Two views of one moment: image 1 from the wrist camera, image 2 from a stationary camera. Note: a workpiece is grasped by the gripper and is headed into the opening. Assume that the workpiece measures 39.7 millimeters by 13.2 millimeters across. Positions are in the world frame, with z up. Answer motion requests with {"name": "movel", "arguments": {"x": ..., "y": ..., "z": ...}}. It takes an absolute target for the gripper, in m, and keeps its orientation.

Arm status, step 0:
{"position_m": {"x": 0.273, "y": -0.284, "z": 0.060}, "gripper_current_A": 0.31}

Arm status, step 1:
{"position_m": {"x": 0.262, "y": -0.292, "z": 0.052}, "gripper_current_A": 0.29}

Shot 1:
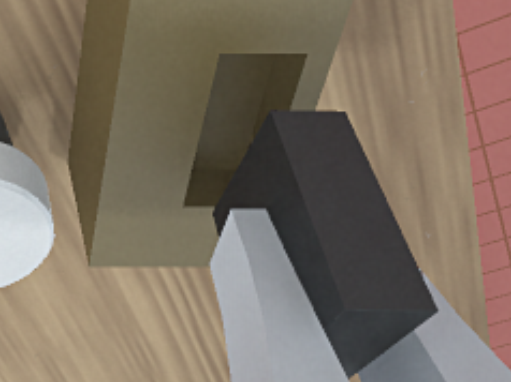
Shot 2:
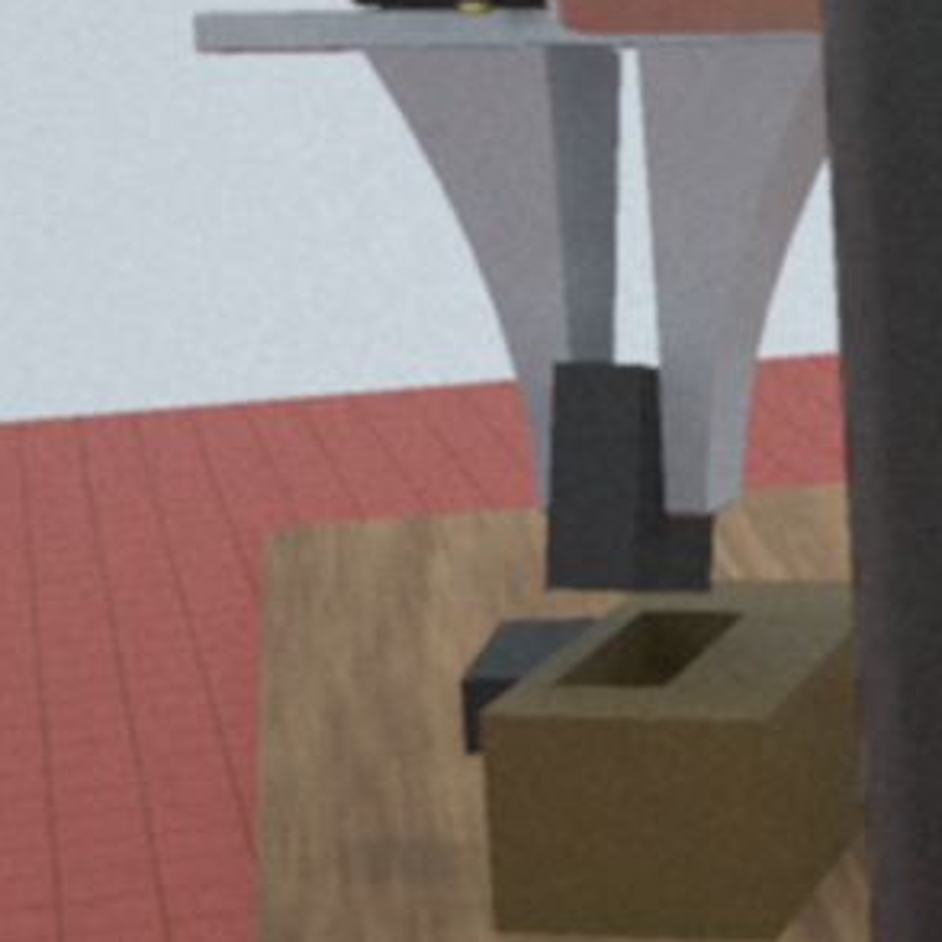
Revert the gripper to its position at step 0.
{"name": "movel", "arguments": {"x": 0.273, "y": -0.284, "z": 0.060}}
